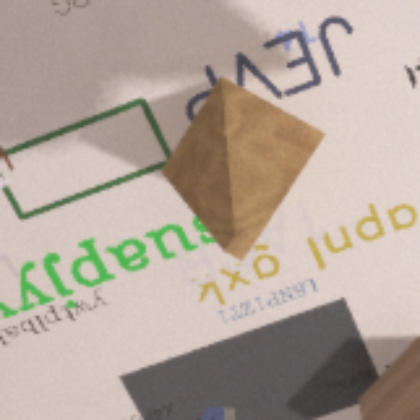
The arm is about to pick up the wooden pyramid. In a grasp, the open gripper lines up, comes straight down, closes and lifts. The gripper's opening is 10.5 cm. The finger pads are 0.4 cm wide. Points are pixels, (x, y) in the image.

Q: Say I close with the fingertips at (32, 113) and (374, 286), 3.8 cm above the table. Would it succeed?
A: Yes.
